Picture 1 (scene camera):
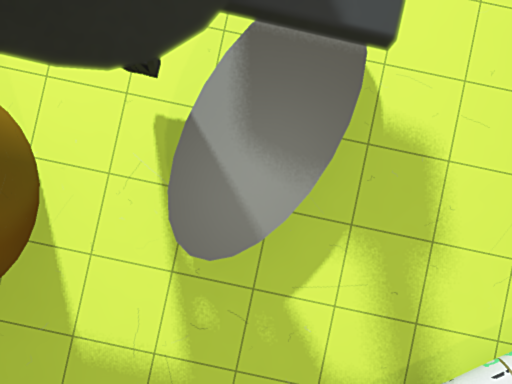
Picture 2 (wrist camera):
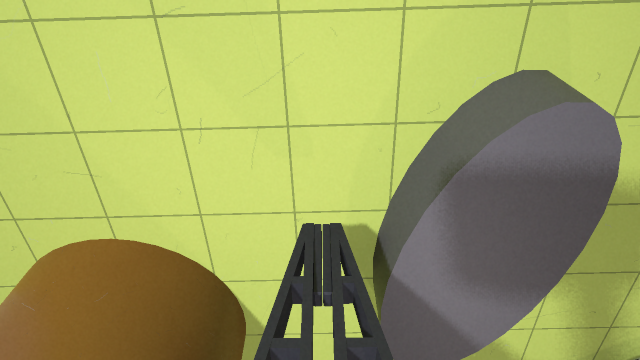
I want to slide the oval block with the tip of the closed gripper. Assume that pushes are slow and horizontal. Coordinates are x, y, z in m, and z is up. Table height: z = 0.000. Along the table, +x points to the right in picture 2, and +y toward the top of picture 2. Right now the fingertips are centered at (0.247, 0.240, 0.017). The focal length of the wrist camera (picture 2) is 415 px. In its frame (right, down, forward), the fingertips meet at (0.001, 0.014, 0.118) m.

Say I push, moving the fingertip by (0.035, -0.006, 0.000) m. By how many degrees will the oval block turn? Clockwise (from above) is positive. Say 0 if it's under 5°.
0

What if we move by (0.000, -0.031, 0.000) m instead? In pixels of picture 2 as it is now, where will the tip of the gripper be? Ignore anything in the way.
(321, 304)

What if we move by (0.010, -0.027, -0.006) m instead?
(350, 280)

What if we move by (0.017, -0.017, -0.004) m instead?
(375, 263)
